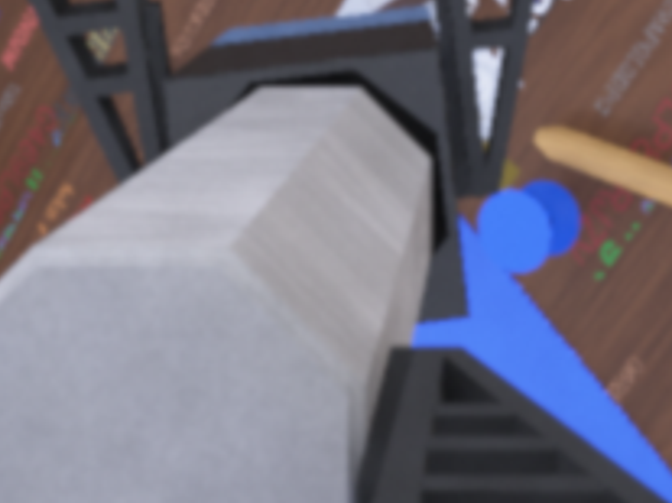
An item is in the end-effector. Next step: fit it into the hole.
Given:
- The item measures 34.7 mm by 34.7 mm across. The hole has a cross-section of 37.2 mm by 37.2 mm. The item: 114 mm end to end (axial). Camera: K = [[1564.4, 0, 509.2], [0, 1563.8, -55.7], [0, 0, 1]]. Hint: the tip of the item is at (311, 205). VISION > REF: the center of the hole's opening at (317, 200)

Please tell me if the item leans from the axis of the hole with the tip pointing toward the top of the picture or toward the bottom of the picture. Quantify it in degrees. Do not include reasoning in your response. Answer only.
down, 0.9°

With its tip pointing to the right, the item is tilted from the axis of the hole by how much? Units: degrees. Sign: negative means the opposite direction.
3.5

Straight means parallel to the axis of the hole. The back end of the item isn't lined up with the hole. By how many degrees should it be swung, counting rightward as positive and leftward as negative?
+3.5°

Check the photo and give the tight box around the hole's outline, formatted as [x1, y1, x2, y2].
[186, 71, 447, 329]

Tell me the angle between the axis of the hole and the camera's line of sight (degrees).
11.4°

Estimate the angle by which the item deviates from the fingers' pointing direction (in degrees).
0.0°

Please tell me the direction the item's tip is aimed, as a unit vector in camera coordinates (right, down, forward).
[-0.01, -0.01, 1.00]

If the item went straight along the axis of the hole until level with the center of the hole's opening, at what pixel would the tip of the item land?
(312, 204)

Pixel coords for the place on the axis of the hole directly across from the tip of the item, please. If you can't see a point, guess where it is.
(317, 202)
